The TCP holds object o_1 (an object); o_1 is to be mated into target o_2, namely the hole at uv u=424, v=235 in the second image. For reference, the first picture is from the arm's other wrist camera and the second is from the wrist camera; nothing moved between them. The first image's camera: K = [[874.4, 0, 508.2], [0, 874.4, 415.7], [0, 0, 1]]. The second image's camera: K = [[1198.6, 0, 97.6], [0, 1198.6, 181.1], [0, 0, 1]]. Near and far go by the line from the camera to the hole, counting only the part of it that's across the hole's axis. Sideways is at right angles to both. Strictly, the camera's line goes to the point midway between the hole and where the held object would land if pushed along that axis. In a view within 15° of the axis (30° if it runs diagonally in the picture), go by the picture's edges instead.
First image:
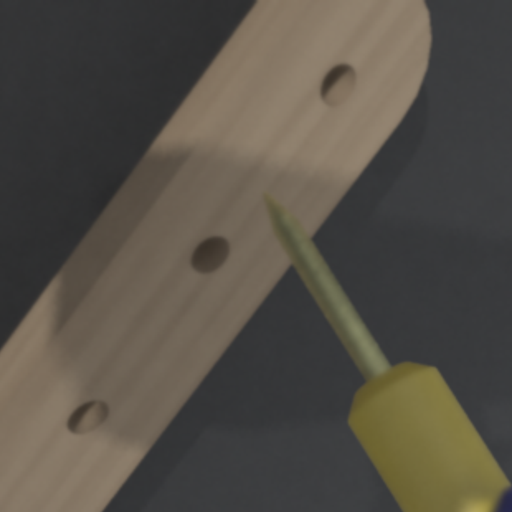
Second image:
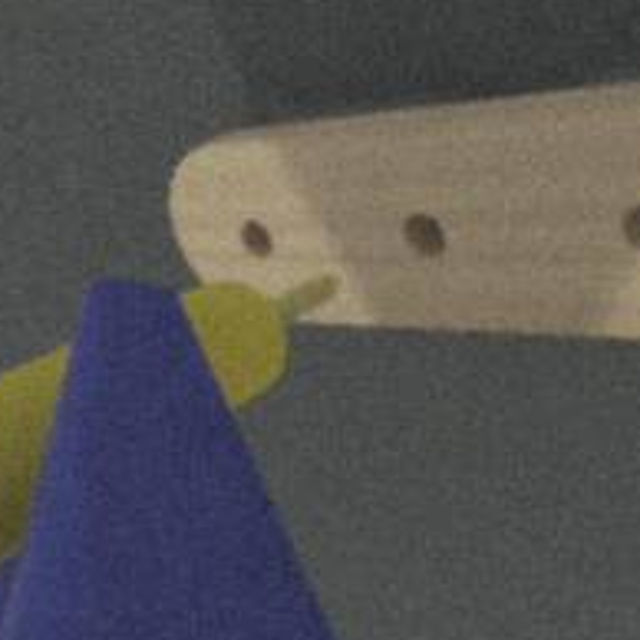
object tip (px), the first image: (264, 192)
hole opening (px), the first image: (210, 255)
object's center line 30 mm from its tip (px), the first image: (410, 424)
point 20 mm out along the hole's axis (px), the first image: (320, 358)
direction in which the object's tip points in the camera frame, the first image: [-0.54, -0.84, 0.10]
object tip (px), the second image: (339, 278)
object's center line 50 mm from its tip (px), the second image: (91, 414)
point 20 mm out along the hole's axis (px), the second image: (309, 322)
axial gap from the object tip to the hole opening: 3.7 mm
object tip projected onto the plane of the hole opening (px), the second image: (359, 264)
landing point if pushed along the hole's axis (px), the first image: (244, 175)

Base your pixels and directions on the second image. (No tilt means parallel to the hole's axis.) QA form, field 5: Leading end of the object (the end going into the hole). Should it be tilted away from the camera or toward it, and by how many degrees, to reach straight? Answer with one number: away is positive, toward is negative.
-22°

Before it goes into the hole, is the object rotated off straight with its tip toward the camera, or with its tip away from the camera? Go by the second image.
It's rotated with its tip away from the camera.

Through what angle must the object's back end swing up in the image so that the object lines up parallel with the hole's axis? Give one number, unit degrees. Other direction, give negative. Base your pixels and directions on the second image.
-3

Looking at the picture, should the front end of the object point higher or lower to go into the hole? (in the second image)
higher

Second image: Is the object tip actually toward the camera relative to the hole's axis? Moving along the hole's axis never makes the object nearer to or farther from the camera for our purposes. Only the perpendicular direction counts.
no

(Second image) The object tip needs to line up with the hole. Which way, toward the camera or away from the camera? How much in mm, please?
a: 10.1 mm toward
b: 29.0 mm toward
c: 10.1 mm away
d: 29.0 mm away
a

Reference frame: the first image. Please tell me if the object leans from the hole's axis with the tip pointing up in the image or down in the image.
up

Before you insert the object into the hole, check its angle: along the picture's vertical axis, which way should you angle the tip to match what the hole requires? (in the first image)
Down
